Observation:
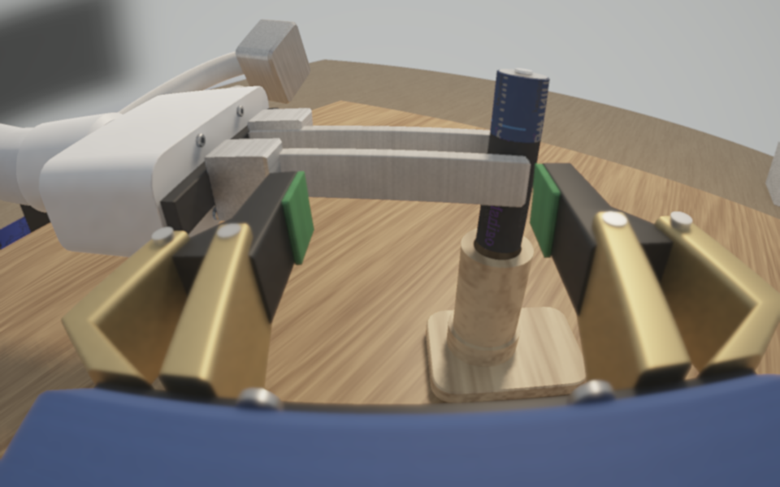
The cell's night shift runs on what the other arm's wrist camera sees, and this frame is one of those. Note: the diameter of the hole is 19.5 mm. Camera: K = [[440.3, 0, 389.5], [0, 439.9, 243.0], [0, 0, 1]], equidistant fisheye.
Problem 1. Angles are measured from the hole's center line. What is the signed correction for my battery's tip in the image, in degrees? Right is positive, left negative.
1.7°
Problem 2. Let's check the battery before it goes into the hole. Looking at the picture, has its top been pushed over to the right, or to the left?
Right
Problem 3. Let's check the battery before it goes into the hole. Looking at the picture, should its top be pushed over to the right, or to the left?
Left
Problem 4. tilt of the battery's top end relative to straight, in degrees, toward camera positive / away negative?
-3.2°
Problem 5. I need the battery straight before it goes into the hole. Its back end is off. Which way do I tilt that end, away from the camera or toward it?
Toward the camera.
